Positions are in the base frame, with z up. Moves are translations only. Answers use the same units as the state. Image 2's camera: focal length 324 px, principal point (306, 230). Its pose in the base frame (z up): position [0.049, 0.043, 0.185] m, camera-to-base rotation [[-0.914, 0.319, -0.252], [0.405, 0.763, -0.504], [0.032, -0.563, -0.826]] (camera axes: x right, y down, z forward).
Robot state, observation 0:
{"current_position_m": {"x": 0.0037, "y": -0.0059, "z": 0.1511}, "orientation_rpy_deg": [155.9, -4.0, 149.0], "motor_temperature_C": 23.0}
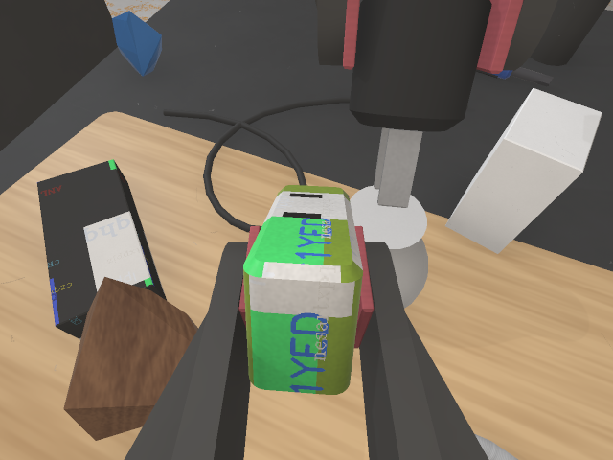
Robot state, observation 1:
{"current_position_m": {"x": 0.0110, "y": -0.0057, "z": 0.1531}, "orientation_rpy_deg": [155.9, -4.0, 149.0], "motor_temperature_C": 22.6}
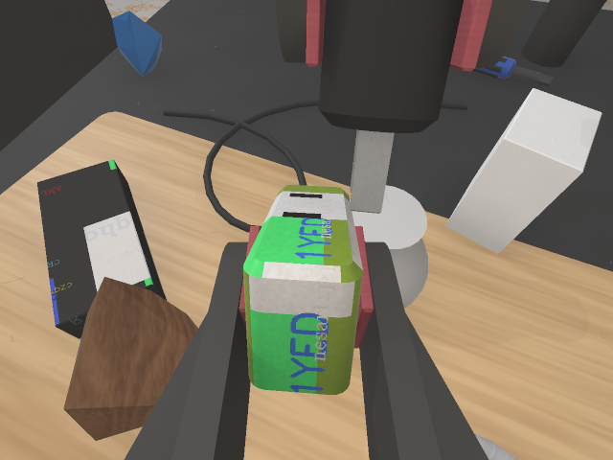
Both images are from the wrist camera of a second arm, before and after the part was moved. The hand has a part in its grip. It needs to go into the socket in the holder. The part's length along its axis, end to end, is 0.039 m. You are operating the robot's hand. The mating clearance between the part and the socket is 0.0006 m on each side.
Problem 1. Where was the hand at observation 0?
{"x": 0.0037, "y": -0.0059, "z": 0.1511}
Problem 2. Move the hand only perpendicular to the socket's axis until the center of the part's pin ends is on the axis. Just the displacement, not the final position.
{"x": 0.0129, "y": -0.0037, "z": 0.0013}
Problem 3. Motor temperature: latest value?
22.6 C
